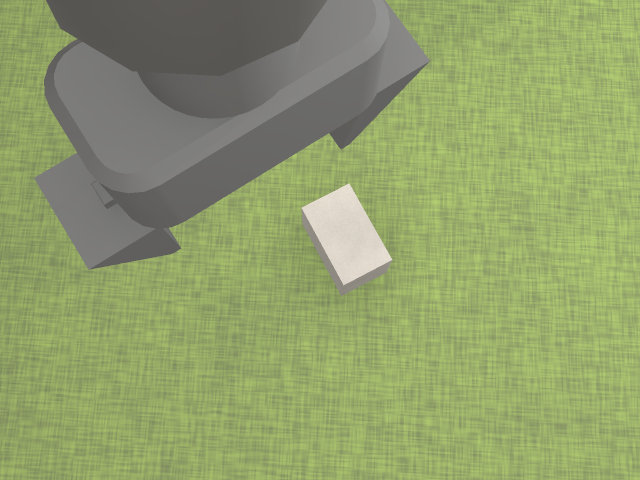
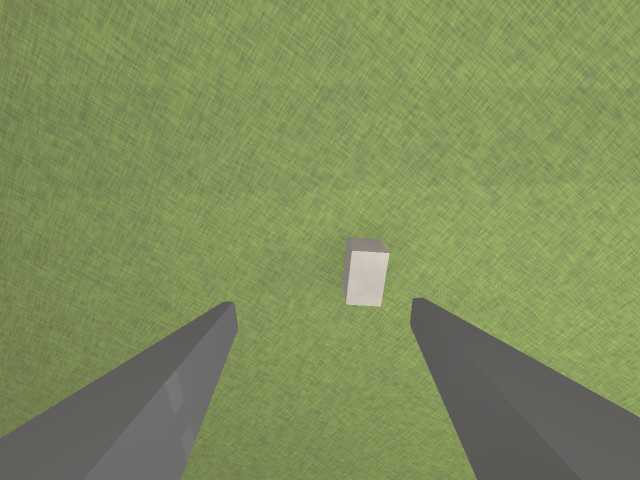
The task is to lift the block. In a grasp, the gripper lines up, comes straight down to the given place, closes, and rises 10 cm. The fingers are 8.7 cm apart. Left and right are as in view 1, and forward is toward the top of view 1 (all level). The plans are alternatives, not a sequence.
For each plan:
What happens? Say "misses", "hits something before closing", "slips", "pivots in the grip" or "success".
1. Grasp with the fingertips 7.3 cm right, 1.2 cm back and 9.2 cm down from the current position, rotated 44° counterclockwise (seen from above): slips
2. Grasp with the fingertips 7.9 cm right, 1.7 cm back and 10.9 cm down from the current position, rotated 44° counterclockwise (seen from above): slips
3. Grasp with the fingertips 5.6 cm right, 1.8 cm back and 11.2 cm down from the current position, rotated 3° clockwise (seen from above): success
